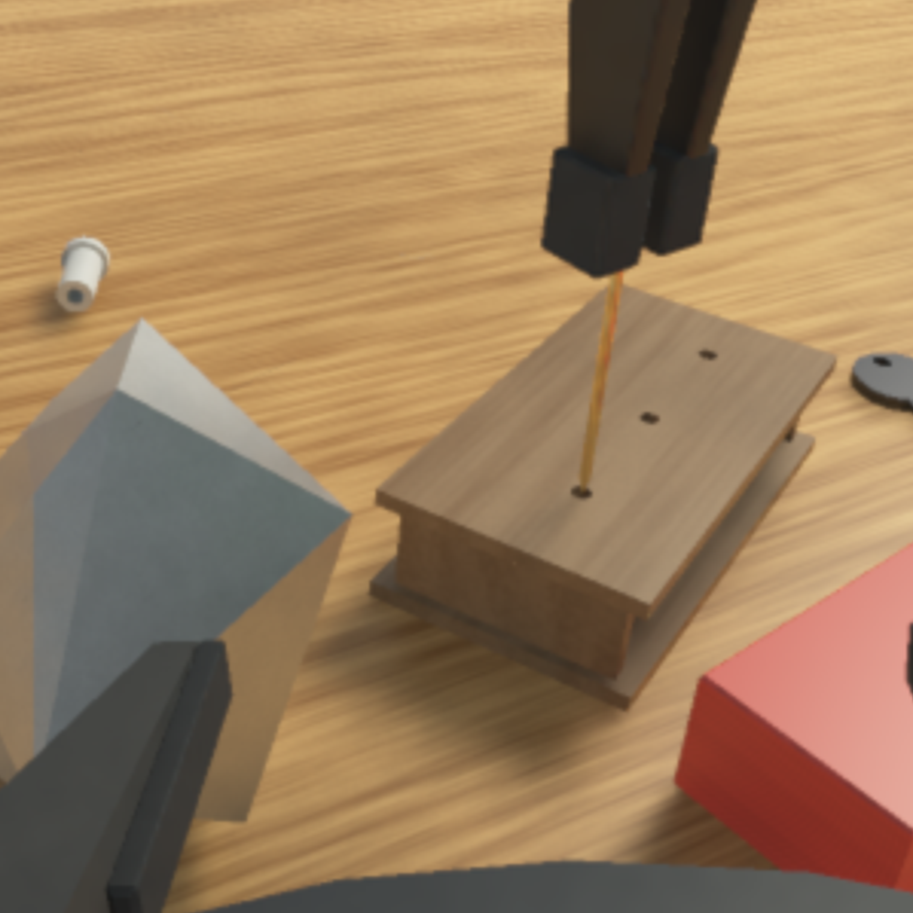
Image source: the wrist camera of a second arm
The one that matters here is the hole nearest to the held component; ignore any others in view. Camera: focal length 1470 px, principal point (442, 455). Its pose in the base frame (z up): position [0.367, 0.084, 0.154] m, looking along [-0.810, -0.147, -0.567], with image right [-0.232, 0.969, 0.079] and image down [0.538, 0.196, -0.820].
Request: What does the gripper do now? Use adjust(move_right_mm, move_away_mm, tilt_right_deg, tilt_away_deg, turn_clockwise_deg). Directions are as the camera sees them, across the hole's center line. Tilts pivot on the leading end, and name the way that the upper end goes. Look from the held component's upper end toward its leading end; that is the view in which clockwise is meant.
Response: adjust(-0.2, 0.1, 0, 0, 0)
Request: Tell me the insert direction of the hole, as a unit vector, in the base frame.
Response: [0.00, 0.00, -1.00]
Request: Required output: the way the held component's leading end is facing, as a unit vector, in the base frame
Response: [0.00, 0.01, -1.00]
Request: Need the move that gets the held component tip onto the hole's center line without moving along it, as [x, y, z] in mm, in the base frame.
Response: [-0.1, -0.2, 0.0]
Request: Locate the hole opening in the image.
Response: (581, 492)
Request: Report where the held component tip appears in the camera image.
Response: (582, 492)
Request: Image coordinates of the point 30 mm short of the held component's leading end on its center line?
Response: (609, 323)
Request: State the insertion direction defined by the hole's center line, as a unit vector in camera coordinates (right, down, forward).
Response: [-0.08, 0.82, 0.57]
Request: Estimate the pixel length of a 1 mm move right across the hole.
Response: 6.5
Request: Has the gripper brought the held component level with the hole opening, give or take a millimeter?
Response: Yes
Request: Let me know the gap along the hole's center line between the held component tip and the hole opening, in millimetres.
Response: 0.2 mm
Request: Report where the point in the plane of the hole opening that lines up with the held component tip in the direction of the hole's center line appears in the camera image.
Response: (582, 493)
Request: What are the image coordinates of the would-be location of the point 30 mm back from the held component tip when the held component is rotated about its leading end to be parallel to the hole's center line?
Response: (610, 323)
